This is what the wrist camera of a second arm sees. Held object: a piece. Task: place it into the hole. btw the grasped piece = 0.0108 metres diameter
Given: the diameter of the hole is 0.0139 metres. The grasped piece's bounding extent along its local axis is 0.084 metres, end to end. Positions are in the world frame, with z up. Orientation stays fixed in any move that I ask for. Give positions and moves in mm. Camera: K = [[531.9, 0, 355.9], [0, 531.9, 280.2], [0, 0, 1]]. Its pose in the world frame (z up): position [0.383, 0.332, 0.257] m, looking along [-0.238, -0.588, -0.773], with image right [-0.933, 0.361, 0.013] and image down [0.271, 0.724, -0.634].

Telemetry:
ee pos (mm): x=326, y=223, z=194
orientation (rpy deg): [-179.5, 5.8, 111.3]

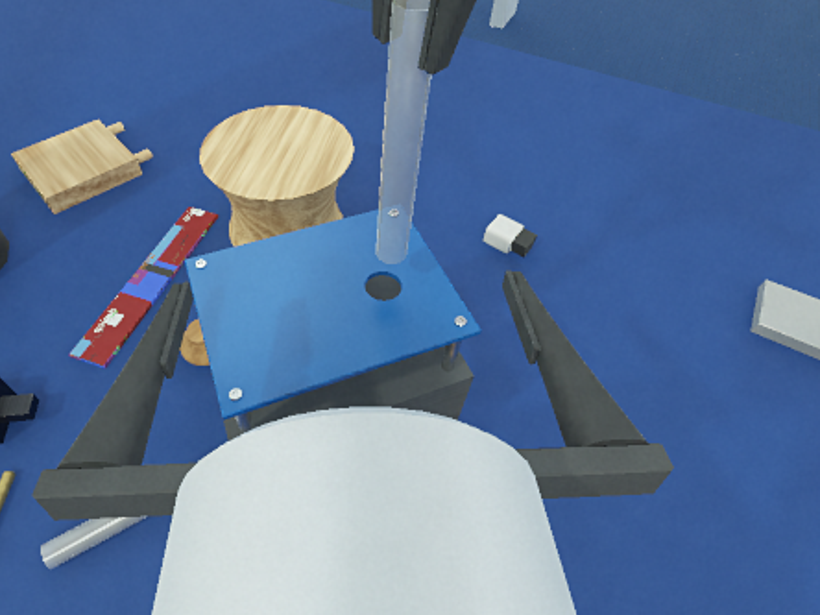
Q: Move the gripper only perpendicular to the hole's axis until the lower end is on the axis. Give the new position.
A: x=328, y=223, z=194
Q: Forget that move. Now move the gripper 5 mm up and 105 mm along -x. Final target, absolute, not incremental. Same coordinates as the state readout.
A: x=221, y=223, z=199
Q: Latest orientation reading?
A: [-179.5, 5.8, 111.3]
